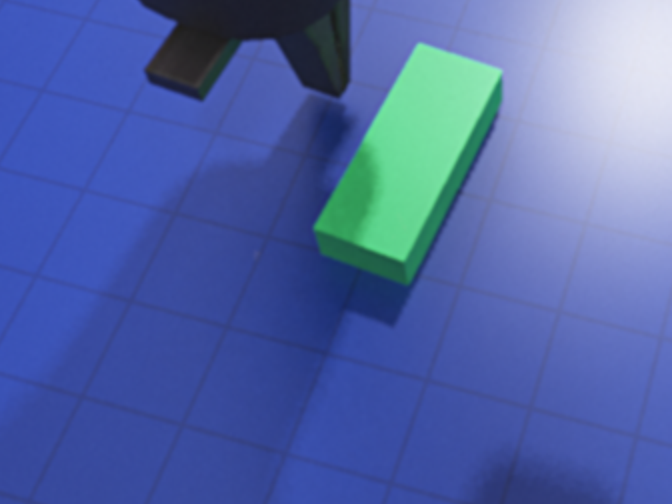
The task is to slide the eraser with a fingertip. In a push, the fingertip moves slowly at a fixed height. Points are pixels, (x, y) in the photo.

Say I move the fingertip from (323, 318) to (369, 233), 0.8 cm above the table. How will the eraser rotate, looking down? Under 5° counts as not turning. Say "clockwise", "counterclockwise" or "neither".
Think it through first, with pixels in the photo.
In the photo, it goes mostly up.
The center of mass is at (413, 159).
The push's line passes through the center of mass.
Pushing up, through the center of mass, slides it with almost no turn.
Answer: neither
